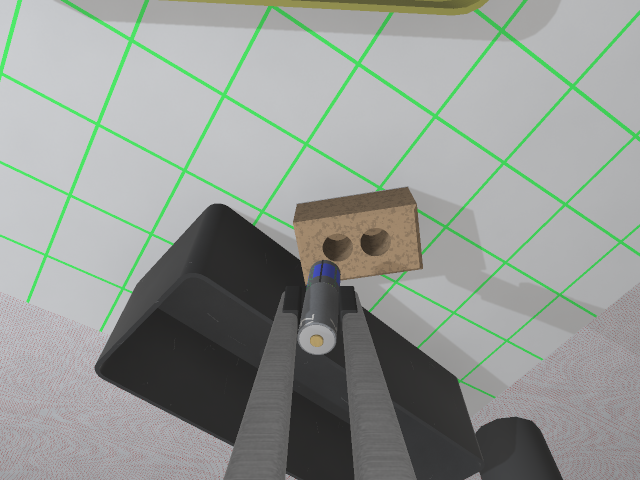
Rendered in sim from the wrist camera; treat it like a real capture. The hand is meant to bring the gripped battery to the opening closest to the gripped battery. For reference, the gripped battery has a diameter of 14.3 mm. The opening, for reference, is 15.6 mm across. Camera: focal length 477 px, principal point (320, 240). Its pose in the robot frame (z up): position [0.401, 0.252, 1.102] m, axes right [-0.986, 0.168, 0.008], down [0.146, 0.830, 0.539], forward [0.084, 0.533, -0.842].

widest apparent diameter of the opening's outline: 30 px
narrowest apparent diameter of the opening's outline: 28 px
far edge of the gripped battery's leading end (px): (325, 287)
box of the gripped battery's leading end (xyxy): [309, 259, 340, 287]
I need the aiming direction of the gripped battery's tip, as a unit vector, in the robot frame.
[-0.05, 0.15, -0.99]
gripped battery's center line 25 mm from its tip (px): (321, 302)
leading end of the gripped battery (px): (325, 273)
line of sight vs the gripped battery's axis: 29 degrees
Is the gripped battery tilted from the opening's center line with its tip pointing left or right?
right
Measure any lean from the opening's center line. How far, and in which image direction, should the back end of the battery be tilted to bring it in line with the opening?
3° to the right
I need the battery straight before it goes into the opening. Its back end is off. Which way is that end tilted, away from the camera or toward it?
Away from the camera.
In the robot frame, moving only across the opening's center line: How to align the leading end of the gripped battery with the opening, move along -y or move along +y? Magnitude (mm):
1 mm +y
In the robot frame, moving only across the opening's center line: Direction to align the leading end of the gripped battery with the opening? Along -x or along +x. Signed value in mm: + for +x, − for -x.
-6
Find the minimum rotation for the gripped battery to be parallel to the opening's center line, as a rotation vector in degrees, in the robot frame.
[2, -3, -1]
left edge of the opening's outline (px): (322, 247)
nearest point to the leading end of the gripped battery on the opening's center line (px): (338, 273)
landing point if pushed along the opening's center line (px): (325, 248)
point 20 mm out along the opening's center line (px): (338, 264)
